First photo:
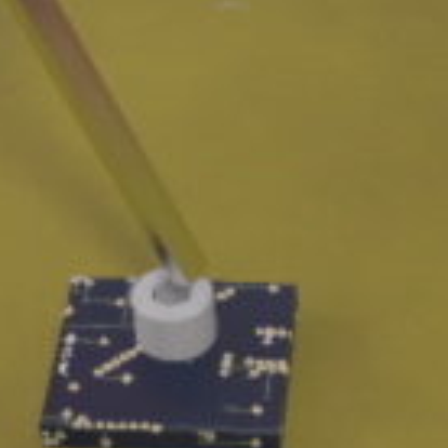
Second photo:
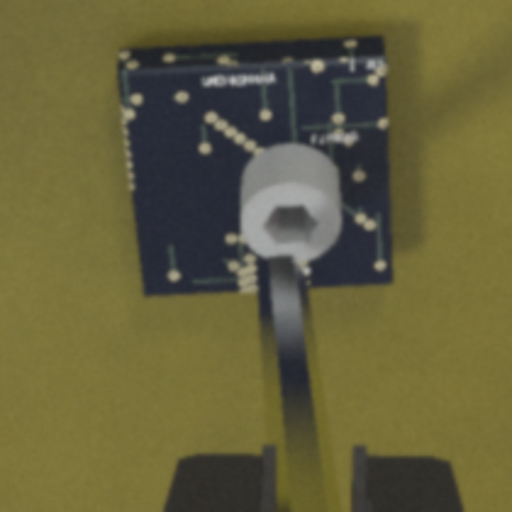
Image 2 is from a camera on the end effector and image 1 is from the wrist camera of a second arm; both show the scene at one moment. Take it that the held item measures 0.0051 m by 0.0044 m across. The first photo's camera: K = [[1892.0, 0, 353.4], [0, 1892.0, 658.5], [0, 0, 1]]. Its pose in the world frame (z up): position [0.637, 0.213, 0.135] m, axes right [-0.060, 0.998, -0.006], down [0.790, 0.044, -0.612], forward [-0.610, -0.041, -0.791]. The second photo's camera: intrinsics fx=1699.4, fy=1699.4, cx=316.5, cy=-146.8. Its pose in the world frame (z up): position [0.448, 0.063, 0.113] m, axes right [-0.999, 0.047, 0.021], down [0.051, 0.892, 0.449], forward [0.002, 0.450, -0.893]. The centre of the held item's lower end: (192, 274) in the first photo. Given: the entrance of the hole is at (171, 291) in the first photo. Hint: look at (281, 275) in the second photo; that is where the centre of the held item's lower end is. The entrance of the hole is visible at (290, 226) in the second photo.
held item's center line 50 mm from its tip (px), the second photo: (303, 486)
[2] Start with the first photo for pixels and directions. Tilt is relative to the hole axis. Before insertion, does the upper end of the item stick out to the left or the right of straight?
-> left
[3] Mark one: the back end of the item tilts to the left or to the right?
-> left
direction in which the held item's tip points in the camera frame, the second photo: [-0.05, -0.06, 1.00]
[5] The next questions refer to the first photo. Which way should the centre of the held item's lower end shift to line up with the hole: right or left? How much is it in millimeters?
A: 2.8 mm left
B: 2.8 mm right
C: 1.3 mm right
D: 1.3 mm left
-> A
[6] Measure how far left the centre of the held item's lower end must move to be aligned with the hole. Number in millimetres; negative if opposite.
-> 2.8
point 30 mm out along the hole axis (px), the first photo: (150, 93)
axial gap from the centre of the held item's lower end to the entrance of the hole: 4.0 mm
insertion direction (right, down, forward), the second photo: [-0.02, -0.45, 0.89]
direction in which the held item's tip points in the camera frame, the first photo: [0.39, 0.62, 0.68]
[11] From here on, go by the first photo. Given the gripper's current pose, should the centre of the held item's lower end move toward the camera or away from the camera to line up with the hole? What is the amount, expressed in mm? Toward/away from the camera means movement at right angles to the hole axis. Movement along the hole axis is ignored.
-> away, 1.8 mm
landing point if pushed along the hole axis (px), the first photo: (194, 298)
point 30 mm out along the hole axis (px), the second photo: (293, 444)
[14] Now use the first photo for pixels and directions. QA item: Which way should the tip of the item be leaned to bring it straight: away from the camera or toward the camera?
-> The tip should be leaned 8° away from the camera.
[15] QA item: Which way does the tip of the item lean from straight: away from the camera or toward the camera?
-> The tip leans 8° toward the camera.
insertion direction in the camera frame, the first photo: [0.01, 0.61, 0.79]
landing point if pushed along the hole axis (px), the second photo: (280, 250)
